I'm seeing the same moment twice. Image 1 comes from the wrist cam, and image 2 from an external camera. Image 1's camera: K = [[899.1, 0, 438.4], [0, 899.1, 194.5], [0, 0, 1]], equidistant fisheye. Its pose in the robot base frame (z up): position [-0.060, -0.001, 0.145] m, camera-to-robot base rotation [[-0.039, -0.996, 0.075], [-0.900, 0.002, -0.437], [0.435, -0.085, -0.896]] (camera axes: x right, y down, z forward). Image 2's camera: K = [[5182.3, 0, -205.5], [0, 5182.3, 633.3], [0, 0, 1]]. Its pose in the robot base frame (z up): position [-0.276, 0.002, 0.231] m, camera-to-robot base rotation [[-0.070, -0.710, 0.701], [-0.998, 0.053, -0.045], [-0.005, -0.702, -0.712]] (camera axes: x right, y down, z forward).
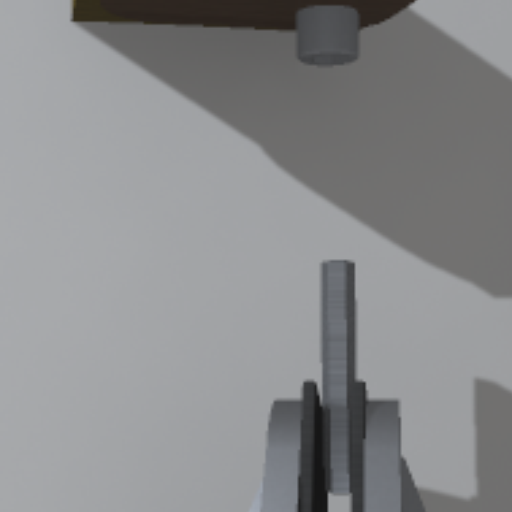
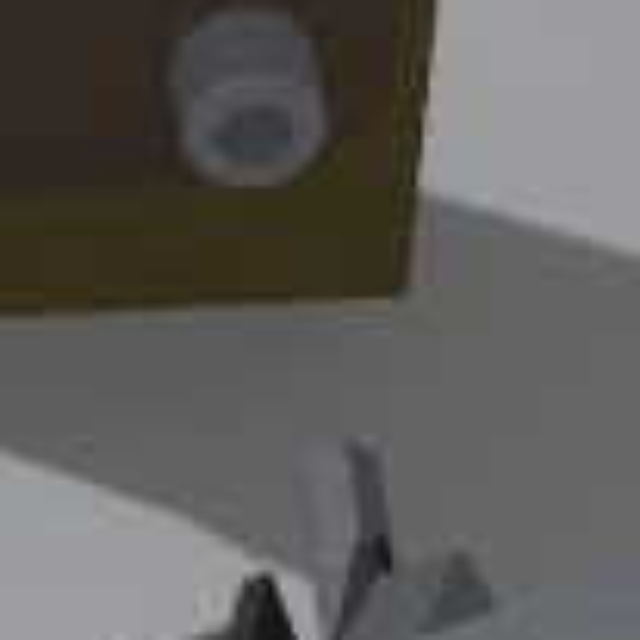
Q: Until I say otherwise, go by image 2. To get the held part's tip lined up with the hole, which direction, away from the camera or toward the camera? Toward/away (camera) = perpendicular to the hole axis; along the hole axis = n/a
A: toward
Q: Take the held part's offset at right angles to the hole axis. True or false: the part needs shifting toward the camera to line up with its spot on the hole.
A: True
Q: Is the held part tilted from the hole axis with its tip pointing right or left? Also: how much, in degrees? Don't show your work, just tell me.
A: 2° right
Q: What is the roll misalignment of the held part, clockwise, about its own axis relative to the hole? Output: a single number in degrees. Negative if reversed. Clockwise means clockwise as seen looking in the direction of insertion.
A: -24
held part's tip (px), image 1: [337, 261]
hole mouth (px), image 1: [328, 59]
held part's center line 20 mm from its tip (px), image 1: [339, 400]
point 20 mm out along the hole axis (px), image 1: [331, 196]
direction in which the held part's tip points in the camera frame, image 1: [-0.01, -0.99, 0.10]
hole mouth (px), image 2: [255, 135]
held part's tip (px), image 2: [336, 466]
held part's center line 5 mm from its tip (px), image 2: [346, 525]
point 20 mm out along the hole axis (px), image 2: [300, 351]
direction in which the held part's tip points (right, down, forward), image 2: [-0.03, -0.70, 0.71]
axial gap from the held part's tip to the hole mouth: 29 mm
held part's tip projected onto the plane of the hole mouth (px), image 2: [269, 144]
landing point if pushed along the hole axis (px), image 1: [332, 61]
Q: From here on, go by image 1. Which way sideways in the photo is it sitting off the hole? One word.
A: right
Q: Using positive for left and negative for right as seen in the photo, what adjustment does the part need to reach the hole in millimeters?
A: +1 mm
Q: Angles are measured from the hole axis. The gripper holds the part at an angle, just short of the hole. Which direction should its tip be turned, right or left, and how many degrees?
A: Left, 2 degrees
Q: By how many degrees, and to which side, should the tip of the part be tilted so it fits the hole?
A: 2° to the left
